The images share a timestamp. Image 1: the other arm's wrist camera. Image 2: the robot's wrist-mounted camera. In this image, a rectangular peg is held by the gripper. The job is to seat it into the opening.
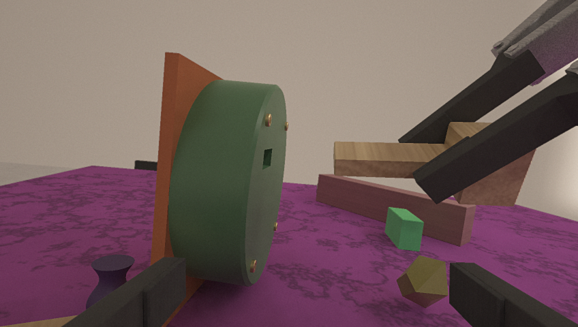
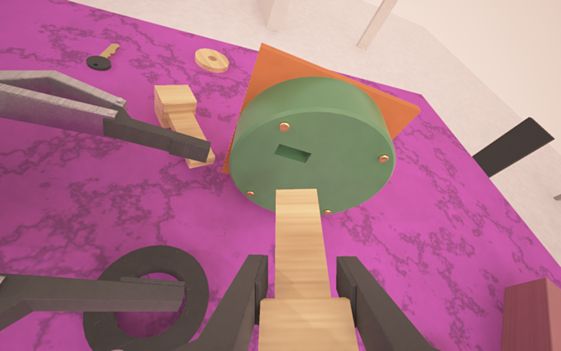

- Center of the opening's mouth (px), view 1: [267, 158]
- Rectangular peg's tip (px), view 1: [334, 157]
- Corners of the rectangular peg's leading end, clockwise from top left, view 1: [334, 142], [334, 159], [334, 174], [333, 156]
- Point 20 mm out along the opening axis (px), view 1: [306, 163]
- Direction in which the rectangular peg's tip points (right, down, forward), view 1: [-0.99, -0.03, 0.11]
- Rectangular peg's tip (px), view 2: [296, 194]
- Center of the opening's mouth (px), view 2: [292, 153]
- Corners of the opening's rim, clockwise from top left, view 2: [279, 143], [311, 153], [305, 163], [273, 154]
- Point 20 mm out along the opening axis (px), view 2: [292, 179]
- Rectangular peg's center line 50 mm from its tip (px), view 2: [302, 294]
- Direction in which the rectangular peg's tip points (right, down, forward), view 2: [0.00, -0.72, 0.69]
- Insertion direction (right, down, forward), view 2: [0.03, -0.78, 0.63]
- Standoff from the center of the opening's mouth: 33 mm
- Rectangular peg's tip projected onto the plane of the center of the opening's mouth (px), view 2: [295, 149]
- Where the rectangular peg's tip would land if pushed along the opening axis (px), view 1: [268, 150]
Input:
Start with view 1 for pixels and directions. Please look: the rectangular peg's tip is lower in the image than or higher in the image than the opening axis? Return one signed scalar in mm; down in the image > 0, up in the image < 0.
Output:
-4
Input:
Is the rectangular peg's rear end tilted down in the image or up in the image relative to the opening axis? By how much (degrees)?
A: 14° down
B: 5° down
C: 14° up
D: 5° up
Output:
D
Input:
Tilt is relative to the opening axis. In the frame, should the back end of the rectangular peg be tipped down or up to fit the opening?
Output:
down
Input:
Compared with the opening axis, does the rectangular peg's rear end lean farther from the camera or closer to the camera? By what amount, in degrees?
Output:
0°
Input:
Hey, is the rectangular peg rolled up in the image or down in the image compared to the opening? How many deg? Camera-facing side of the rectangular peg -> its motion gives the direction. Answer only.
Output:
Down, 23°
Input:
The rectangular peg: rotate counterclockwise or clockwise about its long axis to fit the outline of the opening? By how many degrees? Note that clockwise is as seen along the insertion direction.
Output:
Clockwise, 23°
